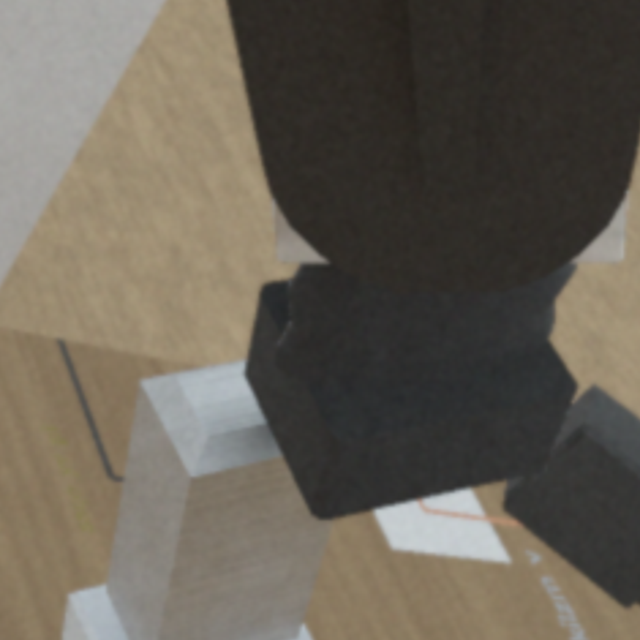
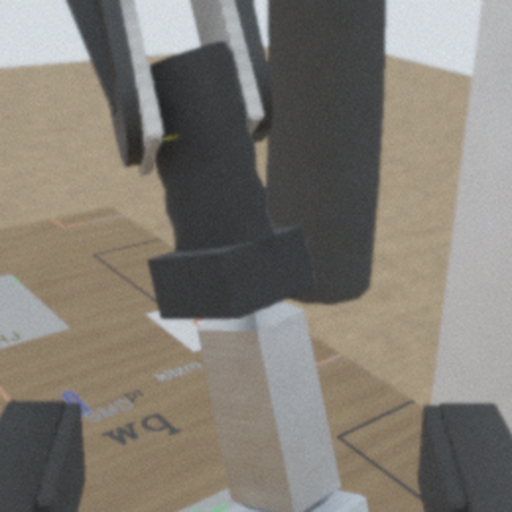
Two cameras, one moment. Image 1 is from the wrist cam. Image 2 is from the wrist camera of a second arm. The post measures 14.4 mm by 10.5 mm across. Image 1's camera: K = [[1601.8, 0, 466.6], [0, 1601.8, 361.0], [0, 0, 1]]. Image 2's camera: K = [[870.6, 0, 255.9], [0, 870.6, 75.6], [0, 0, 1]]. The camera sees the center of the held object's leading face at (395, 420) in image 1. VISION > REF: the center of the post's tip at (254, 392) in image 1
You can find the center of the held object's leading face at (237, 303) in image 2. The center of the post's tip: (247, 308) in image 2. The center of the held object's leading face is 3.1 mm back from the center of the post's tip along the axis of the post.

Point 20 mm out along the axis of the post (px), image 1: (300, 196)
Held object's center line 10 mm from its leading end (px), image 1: (422, 329)
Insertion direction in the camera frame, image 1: [-0.25, 0.70, 0.67]
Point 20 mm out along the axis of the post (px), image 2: (222, 184)
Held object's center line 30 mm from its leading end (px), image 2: (191, 105)
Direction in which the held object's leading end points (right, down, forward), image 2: [0.23, 0.97, -0.08]
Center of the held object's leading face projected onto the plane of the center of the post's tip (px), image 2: (241, 324)
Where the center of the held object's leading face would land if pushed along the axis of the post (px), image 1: (386, 448)

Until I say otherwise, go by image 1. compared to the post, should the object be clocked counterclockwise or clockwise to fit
counterclockwise

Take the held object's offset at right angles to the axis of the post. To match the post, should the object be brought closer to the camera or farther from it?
Farther

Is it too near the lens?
Yes

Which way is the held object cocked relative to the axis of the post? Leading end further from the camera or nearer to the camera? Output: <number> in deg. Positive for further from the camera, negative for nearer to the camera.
1.5

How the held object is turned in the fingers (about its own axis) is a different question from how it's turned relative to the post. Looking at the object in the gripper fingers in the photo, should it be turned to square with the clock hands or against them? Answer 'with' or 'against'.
with

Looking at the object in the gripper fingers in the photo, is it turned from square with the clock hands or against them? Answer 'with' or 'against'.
against

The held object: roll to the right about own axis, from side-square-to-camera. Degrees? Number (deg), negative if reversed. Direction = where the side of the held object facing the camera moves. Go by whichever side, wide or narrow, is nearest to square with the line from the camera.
35.9

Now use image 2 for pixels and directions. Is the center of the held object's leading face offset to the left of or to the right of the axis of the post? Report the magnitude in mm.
Left, 1 mm

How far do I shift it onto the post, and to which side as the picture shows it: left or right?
1 mm to the right
